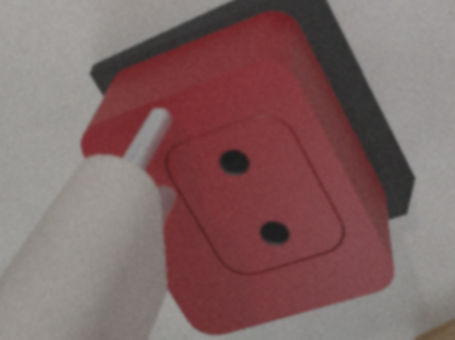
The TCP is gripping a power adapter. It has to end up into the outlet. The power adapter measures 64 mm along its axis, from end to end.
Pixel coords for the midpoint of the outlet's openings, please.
(254, 198)

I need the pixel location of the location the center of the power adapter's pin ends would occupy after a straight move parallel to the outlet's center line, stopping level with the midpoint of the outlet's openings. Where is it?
(169, 141)

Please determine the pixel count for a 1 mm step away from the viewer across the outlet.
3.9

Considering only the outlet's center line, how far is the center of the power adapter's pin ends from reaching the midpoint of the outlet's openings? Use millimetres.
5 mm

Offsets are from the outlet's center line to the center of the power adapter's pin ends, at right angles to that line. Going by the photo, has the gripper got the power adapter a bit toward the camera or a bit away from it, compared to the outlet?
A bit toward the camera, 8 mm.

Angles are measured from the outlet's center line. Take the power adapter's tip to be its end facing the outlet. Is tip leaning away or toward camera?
toward

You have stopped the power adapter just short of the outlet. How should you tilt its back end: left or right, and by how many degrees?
Right, 7°

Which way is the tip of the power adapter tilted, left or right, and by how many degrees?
Right, 7 degrees

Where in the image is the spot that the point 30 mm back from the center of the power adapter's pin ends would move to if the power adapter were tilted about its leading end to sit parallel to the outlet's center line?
(123, 273)

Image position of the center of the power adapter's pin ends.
(164, 155)

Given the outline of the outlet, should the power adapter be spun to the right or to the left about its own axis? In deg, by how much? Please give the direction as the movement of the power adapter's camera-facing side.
Left, 27°

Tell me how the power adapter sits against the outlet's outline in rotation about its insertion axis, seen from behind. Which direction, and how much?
Clockwise, 27 degrees
